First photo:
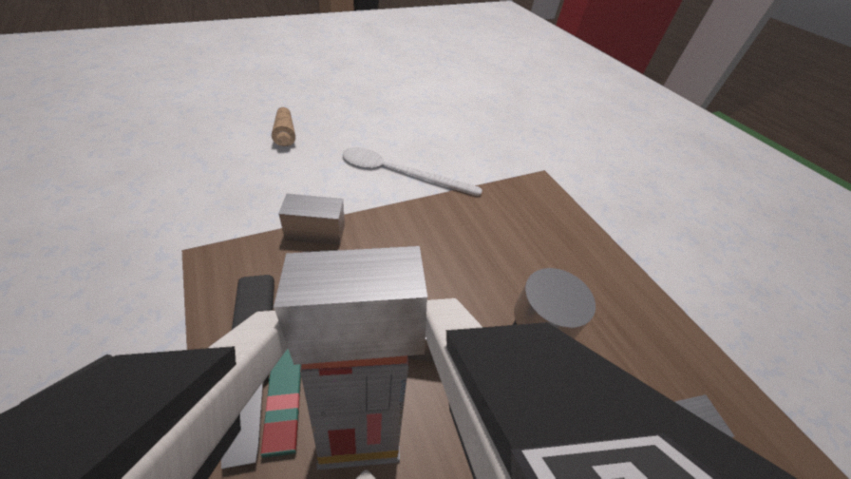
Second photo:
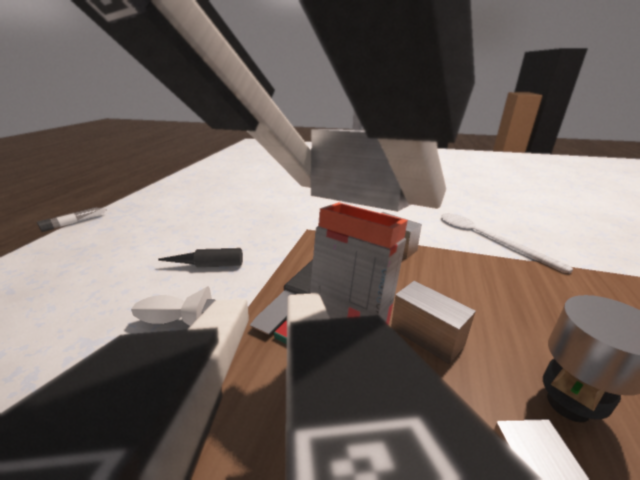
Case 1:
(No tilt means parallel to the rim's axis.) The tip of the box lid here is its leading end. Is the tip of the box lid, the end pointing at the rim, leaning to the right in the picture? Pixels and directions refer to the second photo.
Yes
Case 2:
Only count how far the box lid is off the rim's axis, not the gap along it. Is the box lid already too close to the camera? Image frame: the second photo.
Yes
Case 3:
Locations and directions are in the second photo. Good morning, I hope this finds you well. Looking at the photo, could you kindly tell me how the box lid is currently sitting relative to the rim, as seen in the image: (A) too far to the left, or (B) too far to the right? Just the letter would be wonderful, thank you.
A
